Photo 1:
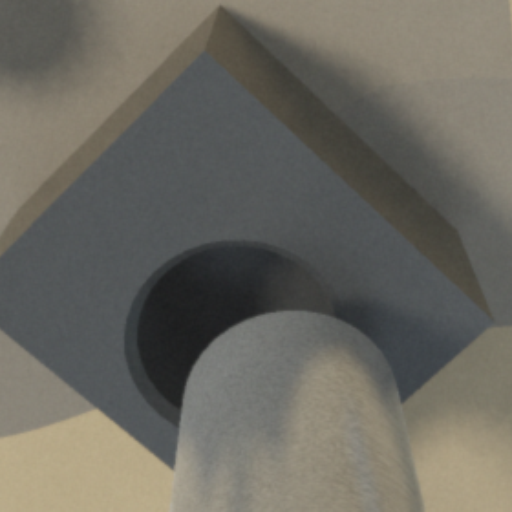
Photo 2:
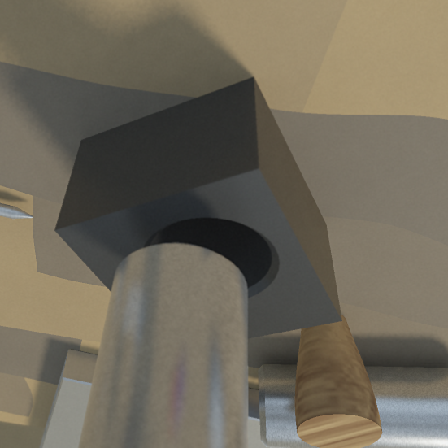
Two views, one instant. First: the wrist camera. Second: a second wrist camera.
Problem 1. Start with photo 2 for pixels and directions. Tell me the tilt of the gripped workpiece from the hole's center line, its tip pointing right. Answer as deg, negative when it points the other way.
1
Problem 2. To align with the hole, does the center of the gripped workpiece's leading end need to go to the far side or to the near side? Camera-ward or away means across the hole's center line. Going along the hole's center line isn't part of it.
far side
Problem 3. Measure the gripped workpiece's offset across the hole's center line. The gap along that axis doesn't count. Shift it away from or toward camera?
Away
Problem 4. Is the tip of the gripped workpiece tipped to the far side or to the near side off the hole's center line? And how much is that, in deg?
far side, 1 degree
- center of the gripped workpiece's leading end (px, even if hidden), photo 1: [290, 398]
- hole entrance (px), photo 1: [237, 344]
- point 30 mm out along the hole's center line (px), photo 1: [224, 487]
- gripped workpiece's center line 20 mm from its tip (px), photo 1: [296, 503]
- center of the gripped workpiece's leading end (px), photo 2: [180, 280]
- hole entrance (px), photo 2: [209, 264]
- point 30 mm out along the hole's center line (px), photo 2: [205, 393]
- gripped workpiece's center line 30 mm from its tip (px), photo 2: [166, 423]
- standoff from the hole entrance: 8.6 mm
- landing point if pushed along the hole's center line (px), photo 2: [183, 247]
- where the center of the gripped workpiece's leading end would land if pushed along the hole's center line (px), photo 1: [290, 363]
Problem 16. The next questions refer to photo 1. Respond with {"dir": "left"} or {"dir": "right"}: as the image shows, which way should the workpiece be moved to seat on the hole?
{"dir": "left"}
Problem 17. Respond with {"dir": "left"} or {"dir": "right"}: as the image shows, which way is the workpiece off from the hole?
{"dir": "right"}
